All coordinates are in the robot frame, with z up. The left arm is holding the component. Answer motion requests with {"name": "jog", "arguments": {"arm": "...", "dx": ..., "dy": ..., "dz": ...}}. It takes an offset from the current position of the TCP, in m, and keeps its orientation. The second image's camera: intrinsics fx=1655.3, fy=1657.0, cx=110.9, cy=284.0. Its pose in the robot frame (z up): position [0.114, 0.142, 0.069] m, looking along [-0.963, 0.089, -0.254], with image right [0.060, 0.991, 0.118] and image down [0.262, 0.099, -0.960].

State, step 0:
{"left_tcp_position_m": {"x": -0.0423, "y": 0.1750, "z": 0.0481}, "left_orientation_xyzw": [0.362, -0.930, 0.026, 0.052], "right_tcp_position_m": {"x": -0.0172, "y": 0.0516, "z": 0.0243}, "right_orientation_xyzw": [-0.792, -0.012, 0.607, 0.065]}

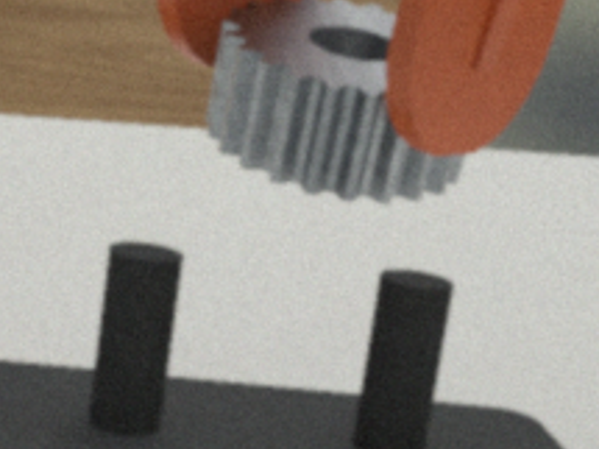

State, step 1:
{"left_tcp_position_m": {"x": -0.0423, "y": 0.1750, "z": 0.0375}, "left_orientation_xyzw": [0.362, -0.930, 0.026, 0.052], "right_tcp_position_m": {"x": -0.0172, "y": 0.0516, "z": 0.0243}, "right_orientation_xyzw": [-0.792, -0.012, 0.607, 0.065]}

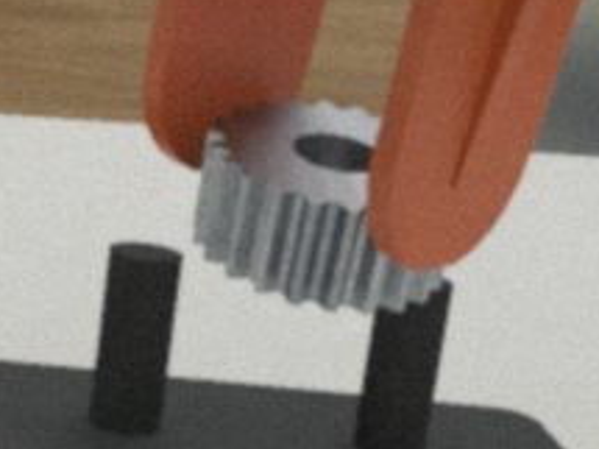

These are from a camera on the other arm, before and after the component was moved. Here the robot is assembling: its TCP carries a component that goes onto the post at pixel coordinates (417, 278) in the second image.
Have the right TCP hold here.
{"name": "jog", "arguments": {"arm": "right", "dx": 0.0000, "dy": 0.0000, "dz": 0.0000}}
